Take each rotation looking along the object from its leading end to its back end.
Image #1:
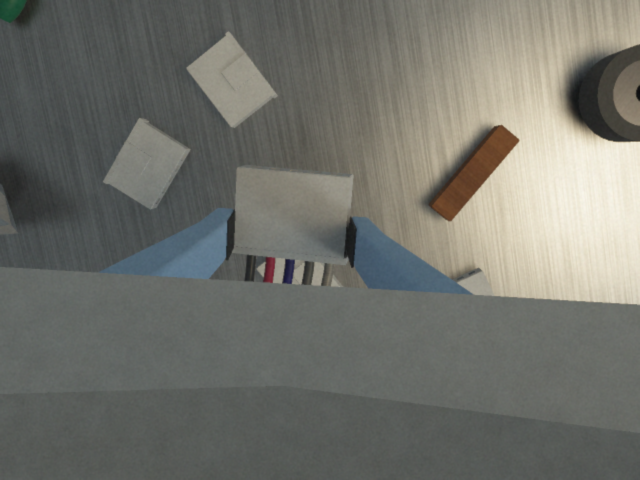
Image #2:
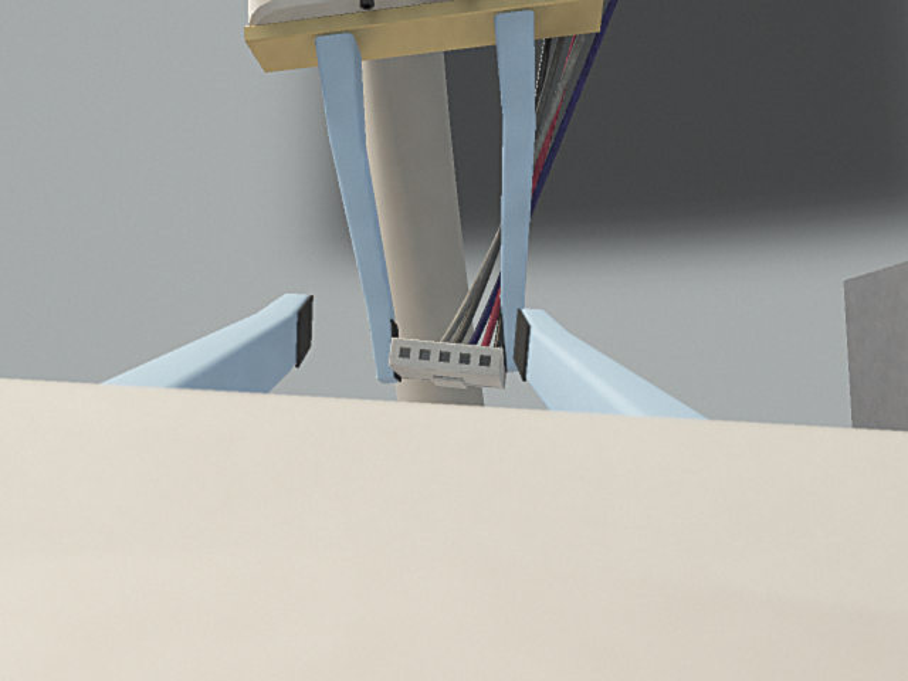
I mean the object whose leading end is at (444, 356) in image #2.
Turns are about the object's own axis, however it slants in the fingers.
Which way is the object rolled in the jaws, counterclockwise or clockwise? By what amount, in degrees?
clockwise, 11 degrees
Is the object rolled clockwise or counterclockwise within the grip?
clockwise
